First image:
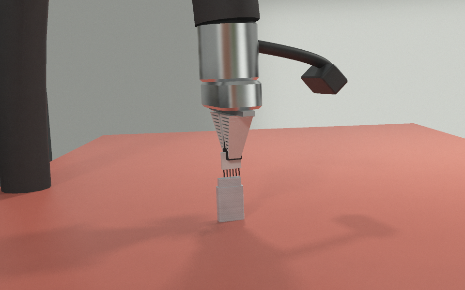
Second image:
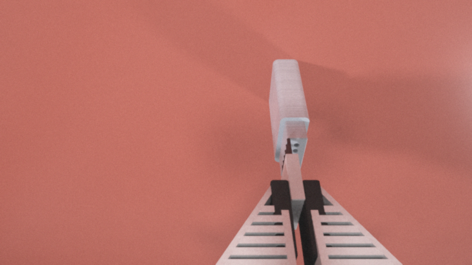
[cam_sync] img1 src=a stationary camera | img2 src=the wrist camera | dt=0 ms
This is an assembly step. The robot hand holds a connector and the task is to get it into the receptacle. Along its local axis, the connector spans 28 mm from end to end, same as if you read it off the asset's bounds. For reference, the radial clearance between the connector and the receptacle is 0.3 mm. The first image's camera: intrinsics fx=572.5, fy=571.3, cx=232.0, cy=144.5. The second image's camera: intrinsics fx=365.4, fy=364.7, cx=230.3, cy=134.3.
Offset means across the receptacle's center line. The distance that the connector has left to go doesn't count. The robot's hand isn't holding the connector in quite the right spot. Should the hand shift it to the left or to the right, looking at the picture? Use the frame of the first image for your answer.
It should shift it to the left.

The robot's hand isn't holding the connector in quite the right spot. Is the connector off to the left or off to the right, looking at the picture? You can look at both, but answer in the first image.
It's off to the right.

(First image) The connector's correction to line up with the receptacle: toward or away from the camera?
Toward
